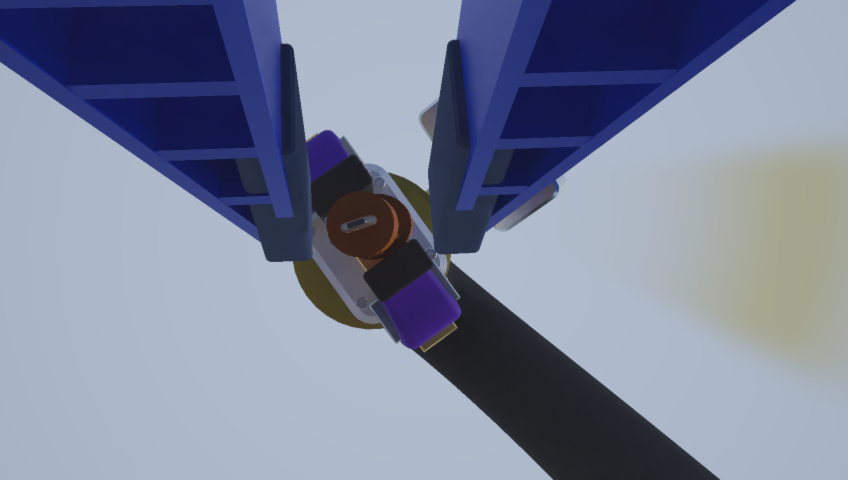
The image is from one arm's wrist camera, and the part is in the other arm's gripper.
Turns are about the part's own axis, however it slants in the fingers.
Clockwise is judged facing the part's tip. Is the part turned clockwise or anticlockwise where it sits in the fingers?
Clockwise

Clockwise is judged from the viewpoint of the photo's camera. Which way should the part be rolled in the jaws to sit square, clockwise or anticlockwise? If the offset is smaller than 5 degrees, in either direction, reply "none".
Anticlockwise
